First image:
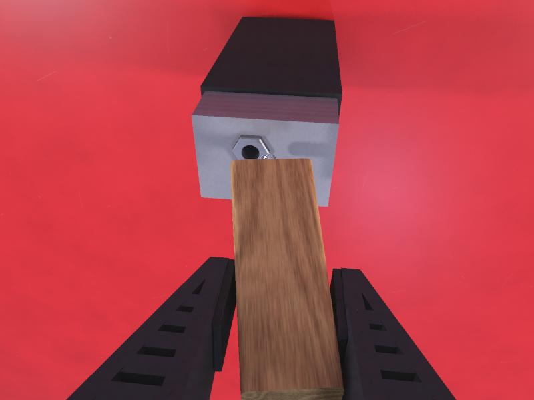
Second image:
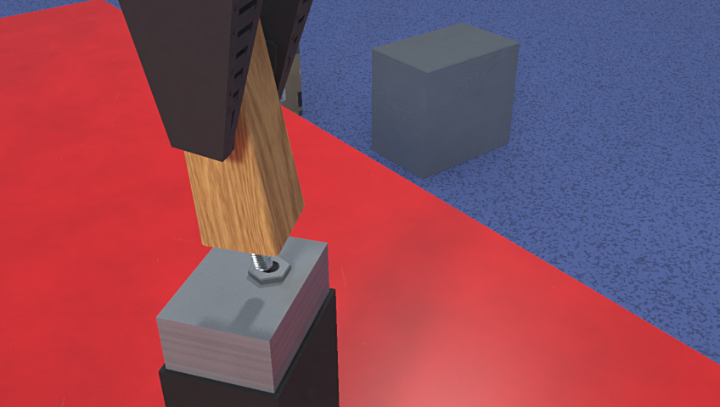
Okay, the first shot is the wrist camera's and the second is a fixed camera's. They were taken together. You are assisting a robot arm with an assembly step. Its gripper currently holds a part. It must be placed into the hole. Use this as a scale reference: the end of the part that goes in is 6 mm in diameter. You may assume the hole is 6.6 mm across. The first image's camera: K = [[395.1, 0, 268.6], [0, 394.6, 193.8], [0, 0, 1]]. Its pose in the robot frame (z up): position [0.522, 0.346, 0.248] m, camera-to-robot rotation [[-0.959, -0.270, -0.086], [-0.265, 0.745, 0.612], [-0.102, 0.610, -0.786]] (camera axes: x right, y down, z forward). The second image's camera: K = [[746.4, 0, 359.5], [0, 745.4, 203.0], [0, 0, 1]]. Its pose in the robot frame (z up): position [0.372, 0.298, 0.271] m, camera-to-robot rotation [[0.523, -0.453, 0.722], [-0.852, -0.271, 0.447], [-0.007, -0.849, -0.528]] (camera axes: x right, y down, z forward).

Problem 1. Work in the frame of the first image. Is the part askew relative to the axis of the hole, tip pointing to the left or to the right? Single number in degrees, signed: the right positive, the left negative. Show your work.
Tip at (267, 160)
50 mm back along its center line: (278, 275)
If it were straight, that would be at (246, 271)
The difference has a component of 31.8 px to the right
At about 4.09 px/mm, that's 31.8 / 4.09 = 7.8 mm
Its tail end leans asin(7.8 / 50) = 9° that way, so its tip points to the left
Final answer: -9
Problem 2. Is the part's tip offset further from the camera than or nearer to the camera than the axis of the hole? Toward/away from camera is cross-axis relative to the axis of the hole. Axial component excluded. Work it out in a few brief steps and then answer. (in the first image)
The first image: tip at (267, 160), hole at (250, 153)
The second image: tip at (263, 264), hole at (269, 266)
Let g be the gap along the axis, d the offset away from the first image's camera, and s the offset to the right in the first image
s ≈ 6.5 mm
In the first image it looks 0.8 mm out along the axis: 0.54 g + 0.84 d - 0.04 s = 0.8
In the second image it looks 0.8 mm out along the axis: 0.81 g + 0.35 d - 0.48 s = 0.8
Solving: g = 5.9 mm, d = -2.6 mm
Final answer: Nearer
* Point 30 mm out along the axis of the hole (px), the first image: (236, 206)
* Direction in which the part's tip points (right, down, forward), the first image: [-0.05, -0.63, 0.77]
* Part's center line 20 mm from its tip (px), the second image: (252, 215)
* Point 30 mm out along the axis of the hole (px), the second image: (262, 186)
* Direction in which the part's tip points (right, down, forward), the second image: [0.07, 0.76, 0.64]
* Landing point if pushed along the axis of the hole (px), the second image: (264, 280)
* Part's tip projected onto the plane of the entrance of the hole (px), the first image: (269, 151)
